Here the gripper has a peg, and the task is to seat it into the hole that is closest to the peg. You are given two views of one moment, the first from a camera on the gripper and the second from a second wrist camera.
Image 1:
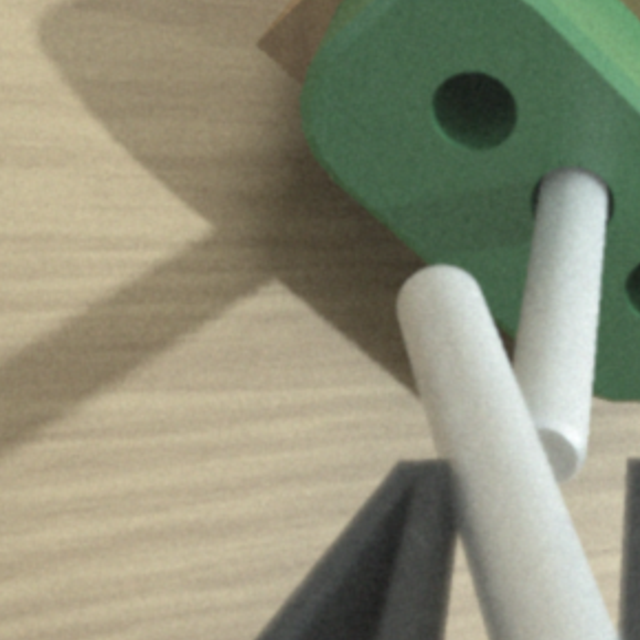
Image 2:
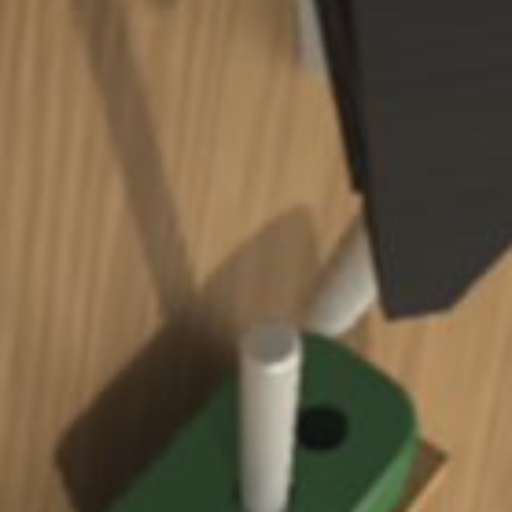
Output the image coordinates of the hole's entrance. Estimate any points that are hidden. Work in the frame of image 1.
(474, 111)
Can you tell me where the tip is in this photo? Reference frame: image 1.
(438, 302)
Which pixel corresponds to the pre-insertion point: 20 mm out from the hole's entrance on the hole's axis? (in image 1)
(449, 210)
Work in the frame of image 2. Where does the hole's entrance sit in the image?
(320, 426)
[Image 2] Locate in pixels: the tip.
(328, 308)
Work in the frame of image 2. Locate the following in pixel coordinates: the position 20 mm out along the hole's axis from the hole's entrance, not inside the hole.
(329, 357)
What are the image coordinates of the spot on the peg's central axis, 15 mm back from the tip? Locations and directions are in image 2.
(359, 265)
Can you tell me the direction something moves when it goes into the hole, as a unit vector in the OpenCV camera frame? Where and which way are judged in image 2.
[-0.07, 0.37, 0.93]
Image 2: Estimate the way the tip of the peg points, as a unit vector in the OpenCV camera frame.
[-0.22, 0.14, 0.96]
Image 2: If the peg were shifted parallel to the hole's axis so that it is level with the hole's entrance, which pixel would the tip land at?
(312, 431)
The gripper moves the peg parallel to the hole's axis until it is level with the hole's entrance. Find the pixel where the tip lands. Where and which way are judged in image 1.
(481, 123)
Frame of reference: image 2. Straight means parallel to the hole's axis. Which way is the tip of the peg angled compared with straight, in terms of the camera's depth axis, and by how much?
Away from the camera, 12°
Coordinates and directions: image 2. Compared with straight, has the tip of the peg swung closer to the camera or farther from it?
farther
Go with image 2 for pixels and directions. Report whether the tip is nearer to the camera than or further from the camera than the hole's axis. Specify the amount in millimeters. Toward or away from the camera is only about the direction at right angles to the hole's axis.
Nearer, 0.9 mm
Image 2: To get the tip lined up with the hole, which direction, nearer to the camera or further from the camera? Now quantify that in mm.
Further, 0.9 mm
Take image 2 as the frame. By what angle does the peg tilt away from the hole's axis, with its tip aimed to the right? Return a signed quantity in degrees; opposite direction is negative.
-10
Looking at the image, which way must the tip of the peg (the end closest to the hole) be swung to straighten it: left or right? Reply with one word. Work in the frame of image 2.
right
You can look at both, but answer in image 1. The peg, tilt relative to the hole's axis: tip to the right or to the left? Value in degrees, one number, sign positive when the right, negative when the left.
-12
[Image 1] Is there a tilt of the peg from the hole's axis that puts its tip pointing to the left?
Yes
